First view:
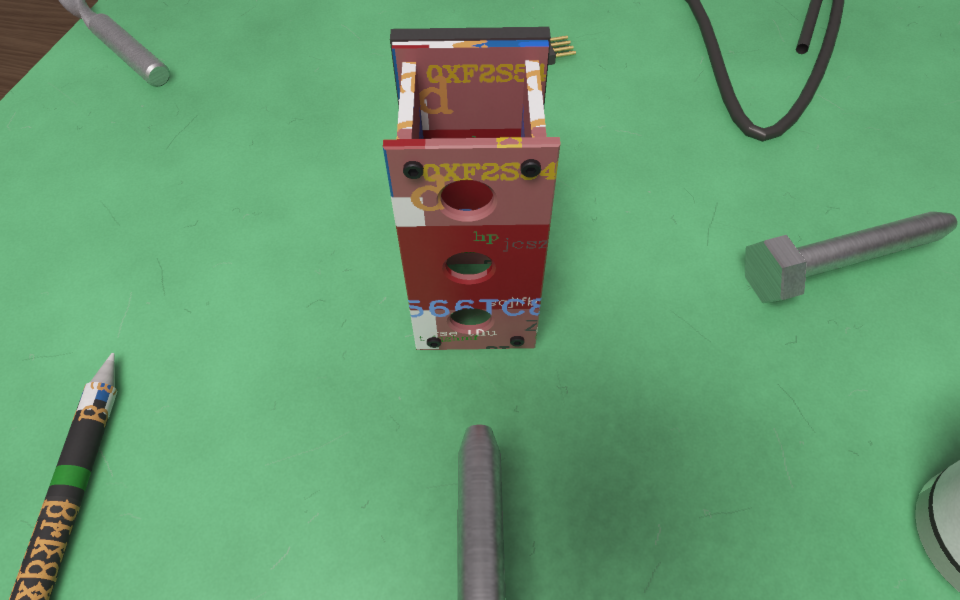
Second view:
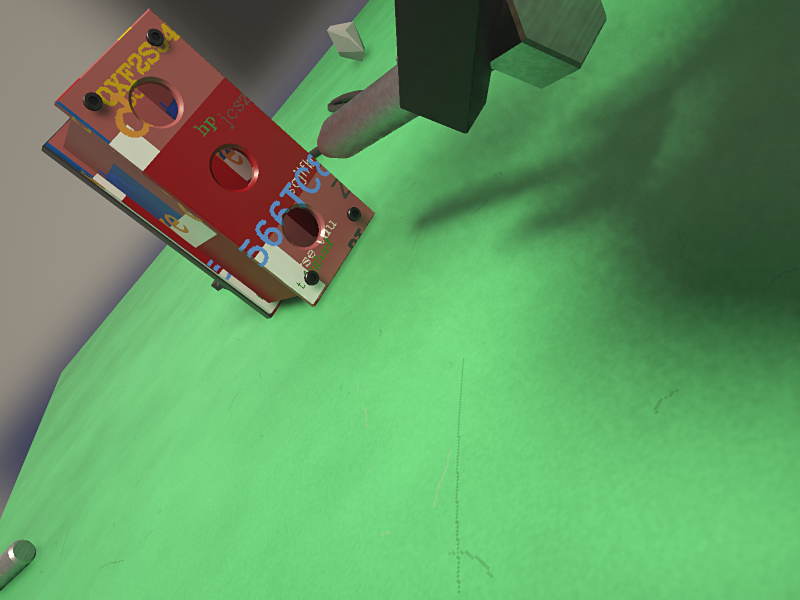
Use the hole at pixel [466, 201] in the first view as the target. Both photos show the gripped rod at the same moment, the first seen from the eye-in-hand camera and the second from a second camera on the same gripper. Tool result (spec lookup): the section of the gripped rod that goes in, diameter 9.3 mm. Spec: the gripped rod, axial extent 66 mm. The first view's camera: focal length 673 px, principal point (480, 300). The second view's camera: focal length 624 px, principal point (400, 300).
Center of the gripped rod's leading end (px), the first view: (478, 429)
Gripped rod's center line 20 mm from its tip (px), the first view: (480, 521)
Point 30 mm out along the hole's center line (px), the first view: (467, 320)
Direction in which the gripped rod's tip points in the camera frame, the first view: [-0.02, -0.82, 0.57]
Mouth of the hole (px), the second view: (156, 102)
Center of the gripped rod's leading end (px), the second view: (329, 144)
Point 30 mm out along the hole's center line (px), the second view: (187, 49)
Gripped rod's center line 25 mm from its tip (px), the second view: (389, 103)
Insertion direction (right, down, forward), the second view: [-0.54, 0.10, 0.84]
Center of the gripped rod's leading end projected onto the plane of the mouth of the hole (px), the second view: (266, 187)
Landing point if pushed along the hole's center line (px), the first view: (476, 291)
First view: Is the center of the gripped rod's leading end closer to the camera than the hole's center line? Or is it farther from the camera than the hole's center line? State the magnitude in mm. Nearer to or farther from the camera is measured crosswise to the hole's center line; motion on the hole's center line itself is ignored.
33 mm farther
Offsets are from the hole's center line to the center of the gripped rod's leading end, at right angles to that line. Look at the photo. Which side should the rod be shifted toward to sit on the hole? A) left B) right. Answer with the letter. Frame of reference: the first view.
A
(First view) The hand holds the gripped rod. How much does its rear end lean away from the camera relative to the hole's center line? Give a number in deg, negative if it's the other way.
0
